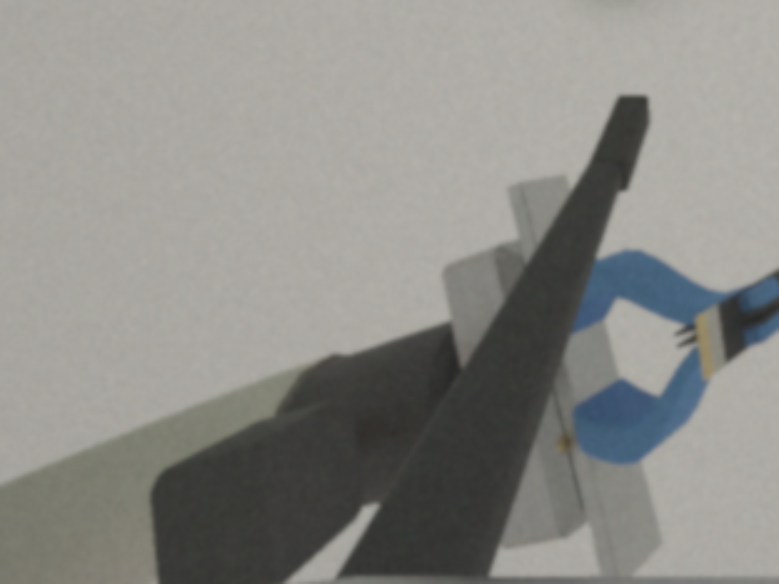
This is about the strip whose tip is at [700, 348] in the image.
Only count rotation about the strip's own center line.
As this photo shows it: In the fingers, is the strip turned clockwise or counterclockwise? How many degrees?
clockwise, 10°
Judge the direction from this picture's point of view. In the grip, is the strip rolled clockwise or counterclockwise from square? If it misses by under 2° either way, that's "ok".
clockwise
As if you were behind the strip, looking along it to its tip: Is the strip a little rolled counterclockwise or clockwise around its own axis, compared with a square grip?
counterclockwise
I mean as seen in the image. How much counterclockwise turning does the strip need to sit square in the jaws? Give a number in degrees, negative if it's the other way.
10
